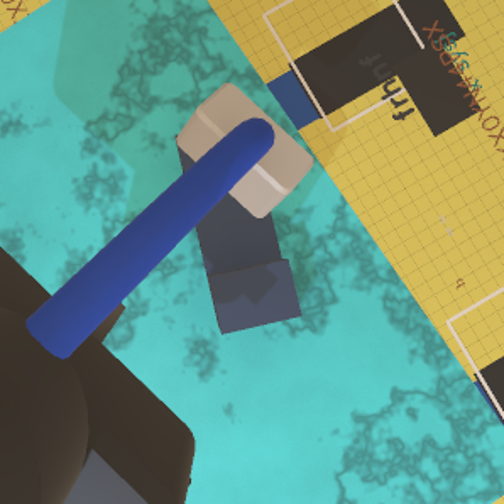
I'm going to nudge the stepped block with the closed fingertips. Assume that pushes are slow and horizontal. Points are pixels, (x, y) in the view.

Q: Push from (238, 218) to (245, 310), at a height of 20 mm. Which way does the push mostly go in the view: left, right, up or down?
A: down

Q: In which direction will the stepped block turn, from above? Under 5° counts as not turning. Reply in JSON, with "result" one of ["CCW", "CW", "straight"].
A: {"result": "straight"}
